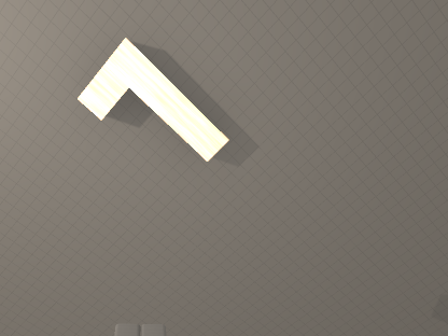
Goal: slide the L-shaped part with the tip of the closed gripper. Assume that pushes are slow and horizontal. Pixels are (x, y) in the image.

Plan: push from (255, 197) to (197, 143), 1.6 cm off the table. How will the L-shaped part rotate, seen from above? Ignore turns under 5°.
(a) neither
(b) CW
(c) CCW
a
